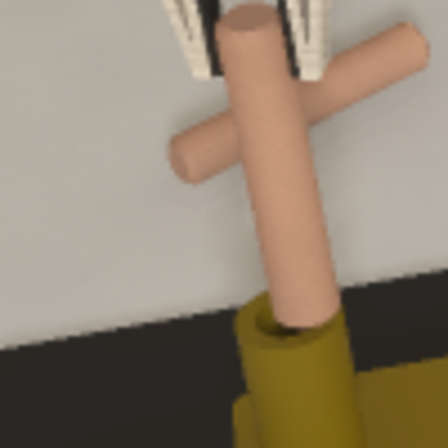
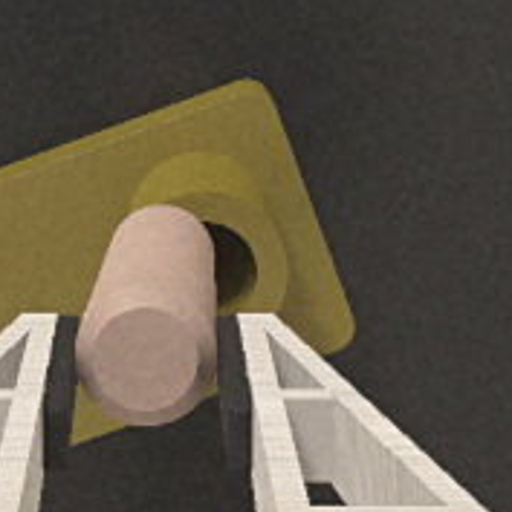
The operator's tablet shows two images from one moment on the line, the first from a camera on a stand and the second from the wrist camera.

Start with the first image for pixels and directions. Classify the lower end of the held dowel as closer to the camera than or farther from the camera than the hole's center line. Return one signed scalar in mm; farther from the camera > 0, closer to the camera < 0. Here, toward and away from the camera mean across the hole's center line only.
-5

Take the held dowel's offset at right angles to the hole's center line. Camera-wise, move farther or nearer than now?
Farther

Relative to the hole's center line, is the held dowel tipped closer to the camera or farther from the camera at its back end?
Closer

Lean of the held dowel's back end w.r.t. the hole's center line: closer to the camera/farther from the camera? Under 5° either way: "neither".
neither

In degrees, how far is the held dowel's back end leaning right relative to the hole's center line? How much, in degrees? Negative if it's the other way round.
0

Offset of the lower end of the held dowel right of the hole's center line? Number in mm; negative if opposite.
+4

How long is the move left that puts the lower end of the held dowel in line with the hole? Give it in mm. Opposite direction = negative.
+4
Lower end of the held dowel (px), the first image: (308, 312)
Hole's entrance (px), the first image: (288, 316)
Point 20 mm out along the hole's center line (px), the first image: (272, 233)
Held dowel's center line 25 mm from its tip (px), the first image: (287, 212)
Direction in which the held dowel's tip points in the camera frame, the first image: [0.05, 0.84, 0.55]
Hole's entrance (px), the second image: (205, 272)
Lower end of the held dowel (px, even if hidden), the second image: (161, 254)
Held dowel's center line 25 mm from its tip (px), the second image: (157, 284)
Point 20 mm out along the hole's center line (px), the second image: (208, 307)
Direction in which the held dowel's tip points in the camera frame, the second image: [0.03, -0.09, 1.00]
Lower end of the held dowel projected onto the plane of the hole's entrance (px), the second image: (161, 249)
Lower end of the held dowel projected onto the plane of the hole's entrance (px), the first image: (310, 327)

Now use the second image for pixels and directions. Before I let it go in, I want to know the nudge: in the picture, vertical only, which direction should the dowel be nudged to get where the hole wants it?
Down
